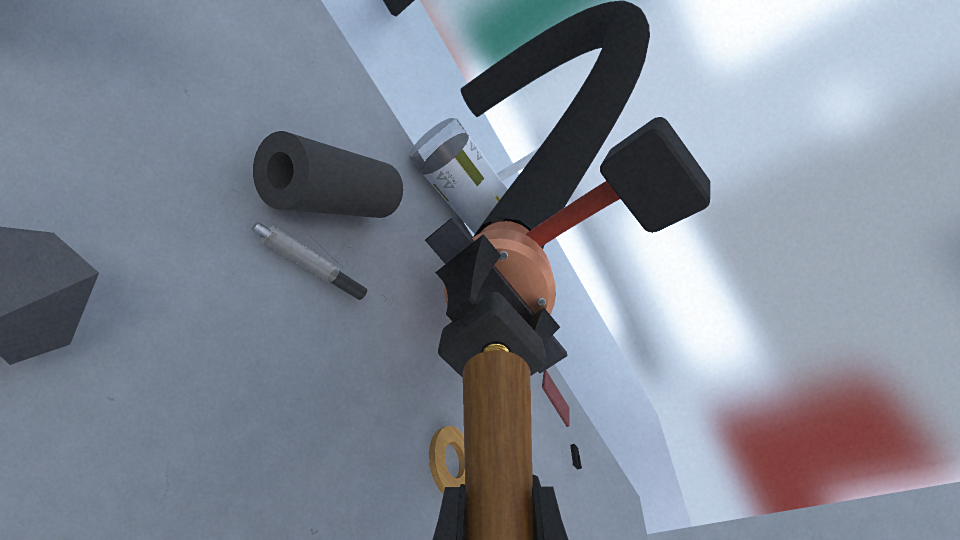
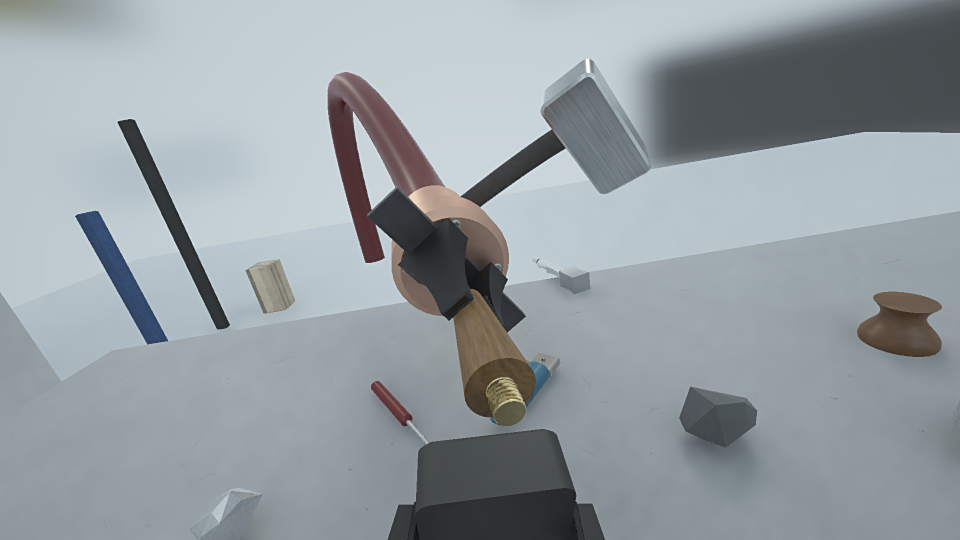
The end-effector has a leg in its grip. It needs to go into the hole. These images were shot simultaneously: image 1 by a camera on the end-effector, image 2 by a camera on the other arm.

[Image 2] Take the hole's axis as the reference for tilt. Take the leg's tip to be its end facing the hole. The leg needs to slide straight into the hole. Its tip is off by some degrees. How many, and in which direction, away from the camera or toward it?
4 degrees, toward the camera.

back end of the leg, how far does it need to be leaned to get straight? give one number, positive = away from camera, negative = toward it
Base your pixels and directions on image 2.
-4°

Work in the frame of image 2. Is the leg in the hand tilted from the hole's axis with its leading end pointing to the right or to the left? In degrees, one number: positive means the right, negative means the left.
7

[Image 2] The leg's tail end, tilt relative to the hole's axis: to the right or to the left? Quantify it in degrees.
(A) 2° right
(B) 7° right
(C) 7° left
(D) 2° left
C

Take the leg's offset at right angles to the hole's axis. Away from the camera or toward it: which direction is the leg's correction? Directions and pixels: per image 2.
Away from the camera.

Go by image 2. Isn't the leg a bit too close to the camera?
Yes

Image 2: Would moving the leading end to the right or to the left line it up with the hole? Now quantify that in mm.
7.1 mm left

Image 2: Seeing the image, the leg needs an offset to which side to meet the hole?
The left

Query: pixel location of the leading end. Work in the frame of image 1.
[495, 353]

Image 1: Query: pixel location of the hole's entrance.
[495, 354]

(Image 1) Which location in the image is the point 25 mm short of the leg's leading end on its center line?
[497, 412]

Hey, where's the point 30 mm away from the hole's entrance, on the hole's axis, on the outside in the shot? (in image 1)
[496, 411]

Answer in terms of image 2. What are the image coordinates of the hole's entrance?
[493, 464]

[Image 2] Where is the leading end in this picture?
[510, 413]

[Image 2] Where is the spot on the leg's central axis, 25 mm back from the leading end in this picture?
[489, 359]

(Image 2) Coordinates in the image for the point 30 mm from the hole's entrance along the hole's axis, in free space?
[480, 379]

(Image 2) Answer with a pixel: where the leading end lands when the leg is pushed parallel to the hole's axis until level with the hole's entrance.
[518, 448]

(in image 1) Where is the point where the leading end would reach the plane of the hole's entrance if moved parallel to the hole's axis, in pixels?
[495, 336]

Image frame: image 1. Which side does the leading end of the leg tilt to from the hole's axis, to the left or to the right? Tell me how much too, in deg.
0°

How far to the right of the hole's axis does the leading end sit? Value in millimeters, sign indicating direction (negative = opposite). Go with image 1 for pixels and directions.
0.2

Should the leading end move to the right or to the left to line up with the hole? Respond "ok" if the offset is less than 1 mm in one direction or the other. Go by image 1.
ok

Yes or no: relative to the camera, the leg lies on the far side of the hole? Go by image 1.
No

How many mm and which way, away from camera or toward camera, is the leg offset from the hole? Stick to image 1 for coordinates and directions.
8.5 mm toward the camera.
